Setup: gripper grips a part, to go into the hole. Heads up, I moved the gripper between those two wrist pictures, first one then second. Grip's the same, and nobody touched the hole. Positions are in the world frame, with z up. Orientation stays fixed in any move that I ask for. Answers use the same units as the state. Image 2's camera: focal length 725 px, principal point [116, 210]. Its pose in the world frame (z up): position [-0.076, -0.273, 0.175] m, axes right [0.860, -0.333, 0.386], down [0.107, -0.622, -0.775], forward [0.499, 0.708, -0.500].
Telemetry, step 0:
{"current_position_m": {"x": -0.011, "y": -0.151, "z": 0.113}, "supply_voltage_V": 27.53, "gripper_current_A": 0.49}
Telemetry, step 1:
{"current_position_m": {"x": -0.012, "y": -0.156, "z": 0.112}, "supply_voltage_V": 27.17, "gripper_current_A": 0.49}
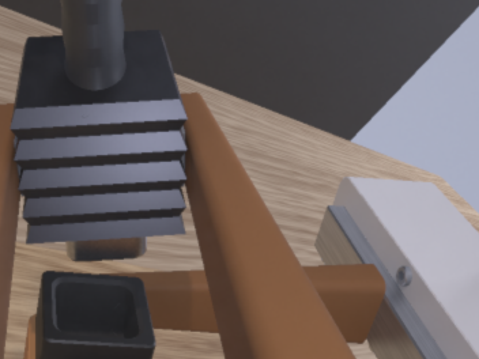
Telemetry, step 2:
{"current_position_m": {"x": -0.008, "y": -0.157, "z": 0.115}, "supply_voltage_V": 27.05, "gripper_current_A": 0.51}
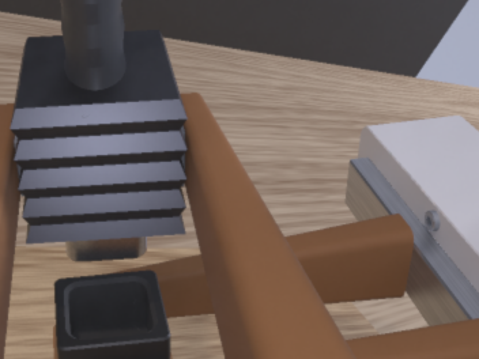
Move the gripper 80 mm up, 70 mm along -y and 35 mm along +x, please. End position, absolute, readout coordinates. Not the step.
{"x": 0.027, "y": -0.227, "z": 0.195}

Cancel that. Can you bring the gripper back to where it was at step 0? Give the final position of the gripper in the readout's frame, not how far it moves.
{"x": -0.011, "y": -0.151, "z": 0.113}
